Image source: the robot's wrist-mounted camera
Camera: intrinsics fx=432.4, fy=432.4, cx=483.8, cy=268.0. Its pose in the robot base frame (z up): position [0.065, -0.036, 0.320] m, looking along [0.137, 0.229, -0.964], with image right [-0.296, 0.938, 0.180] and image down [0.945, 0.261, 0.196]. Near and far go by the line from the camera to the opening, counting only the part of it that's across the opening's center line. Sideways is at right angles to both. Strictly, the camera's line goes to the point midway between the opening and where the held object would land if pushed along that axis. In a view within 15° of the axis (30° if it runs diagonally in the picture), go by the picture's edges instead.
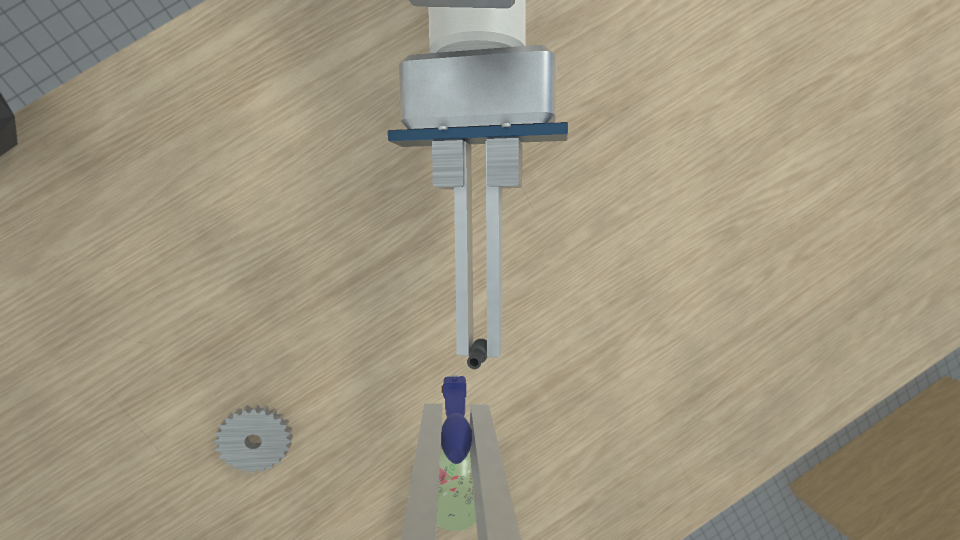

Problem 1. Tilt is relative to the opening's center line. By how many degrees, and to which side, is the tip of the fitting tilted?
9.1° to the left

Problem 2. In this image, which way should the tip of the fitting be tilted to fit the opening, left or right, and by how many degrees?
Right, 9.1 degrees

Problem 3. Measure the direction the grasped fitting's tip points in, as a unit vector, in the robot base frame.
[0.11, 0.14, -0.98]

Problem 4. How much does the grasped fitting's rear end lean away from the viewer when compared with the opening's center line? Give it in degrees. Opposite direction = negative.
-14.5

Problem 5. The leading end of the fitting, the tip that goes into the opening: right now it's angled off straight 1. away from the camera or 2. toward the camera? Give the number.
1

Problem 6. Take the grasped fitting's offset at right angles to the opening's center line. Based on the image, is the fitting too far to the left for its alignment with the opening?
Yes

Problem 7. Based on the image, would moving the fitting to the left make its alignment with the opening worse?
Yes

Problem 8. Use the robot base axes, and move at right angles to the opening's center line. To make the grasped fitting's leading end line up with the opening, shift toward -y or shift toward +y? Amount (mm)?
+y, 5.1 mm

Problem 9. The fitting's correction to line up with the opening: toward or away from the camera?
Toward

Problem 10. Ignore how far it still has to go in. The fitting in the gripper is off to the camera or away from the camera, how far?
Away from the camera, 2.5 mm.

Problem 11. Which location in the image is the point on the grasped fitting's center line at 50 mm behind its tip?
(455, 417)

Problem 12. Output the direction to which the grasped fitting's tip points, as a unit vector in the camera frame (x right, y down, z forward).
[-0.08, -0.05, 1.00]

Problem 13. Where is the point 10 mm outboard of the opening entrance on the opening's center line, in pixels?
(470, 370)

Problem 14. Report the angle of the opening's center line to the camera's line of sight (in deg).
26.4°

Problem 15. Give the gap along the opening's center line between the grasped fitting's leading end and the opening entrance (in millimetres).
20.6 mm

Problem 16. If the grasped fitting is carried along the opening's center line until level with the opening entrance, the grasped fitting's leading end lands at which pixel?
(463, 361)

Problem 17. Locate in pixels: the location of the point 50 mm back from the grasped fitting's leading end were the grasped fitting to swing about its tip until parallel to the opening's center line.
(423, 435)
